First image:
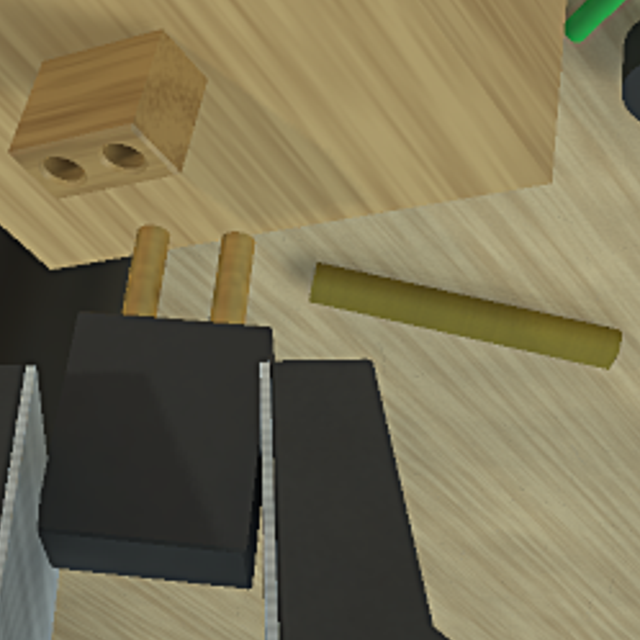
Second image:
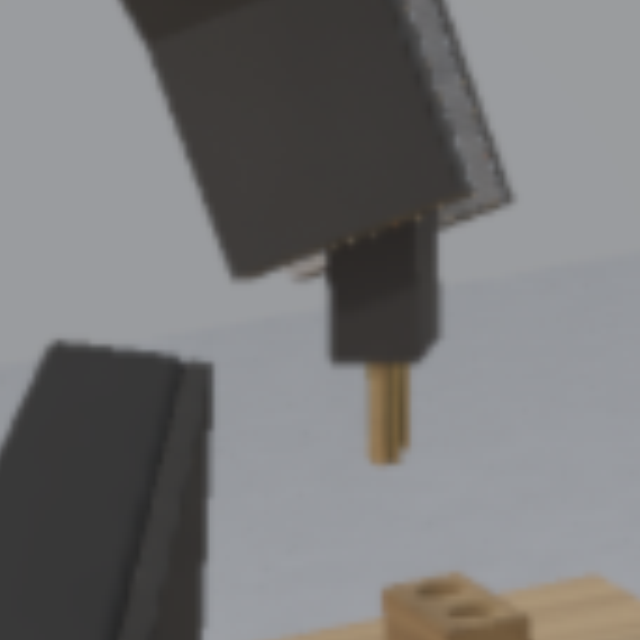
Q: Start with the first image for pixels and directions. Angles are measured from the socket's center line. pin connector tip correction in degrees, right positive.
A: 5
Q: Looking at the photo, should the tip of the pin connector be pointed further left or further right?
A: It should be pointed further right.
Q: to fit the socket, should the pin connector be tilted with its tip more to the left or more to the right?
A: right
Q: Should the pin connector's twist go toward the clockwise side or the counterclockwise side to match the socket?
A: counterclockwise
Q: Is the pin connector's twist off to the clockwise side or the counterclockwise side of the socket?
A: clockwise
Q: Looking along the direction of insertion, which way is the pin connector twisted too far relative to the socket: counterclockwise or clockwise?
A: clockwise
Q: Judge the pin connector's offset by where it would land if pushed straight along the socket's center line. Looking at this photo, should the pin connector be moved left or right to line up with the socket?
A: It should be moved left.
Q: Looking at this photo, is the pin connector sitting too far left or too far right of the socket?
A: It's sitting too far right.
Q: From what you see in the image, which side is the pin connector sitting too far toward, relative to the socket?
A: The right
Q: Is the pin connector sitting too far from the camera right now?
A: No
